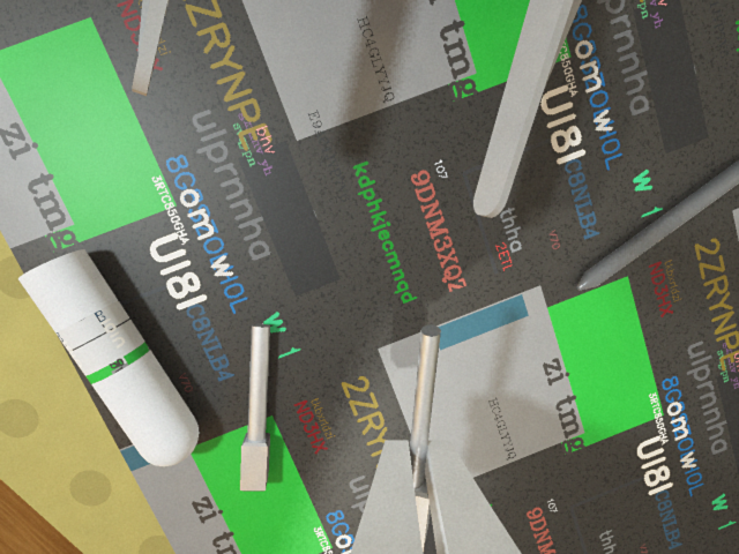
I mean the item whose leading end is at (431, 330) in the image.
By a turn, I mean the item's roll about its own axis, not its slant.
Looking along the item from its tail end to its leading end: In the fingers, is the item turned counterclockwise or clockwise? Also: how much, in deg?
counterclockwise, 16.7°
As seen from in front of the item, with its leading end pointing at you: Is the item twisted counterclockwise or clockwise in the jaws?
clockwise
